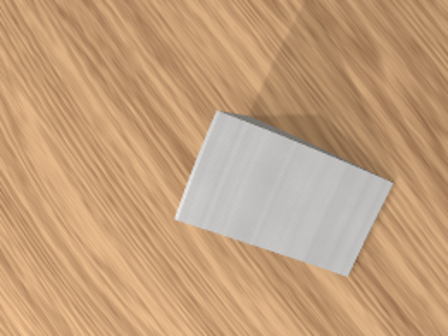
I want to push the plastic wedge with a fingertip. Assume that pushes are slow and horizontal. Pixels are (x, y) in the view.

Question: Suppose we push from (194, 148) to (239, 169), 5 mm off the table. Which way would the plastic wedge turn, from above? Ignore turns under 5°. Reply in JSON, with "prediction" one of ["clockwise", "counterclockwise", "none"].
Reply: {"prediction": "none"}
